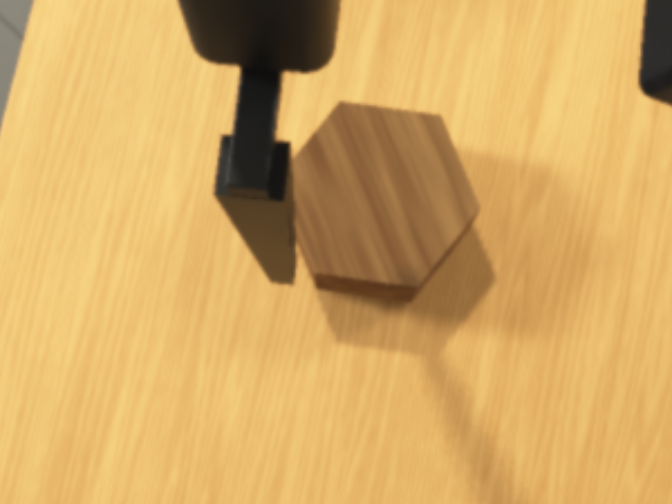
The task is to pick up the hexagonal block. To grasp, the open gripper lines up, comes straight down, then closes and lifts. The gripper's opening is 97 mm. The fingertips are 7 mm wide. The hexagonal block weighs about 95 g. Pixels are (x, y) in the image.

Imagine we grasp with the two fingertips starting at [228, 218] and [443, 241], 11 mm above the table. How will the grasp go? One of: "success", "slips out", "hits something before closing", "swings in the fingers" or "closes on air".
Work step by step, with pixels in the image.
Way in: a finger hits the hexagonal block at [450, 221].
Answer: hits something before closing
